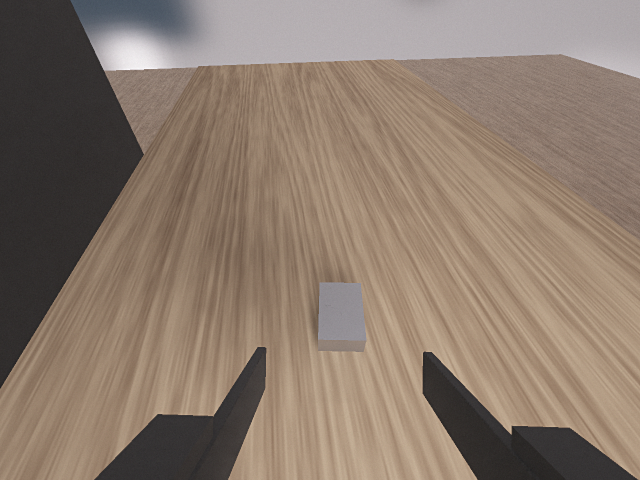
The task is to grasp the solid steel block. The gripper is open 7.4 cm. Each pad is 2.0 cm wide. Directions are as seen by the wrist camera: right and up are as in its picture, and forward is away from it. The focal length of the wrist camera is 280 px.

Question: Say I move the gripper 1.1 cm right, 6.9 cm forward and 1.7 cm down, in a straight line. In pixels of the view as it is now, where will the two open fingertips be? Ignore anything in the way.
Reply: (299, 346) and (401, 349)

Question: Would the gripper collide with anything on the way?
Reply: No

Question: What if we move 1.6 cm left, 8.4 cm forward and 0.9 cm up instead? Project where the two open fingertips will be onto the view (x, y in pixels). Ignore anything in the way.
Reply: (266, 307) and (361, 309)

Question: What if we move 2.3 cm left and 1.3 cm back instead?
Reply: (207, 381) and (379, 386)

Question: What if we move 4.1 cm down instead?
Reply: (266, 453) and (421, 458)

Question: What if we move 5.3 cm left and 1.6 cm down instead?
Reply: (155, 401) and (309, 406)
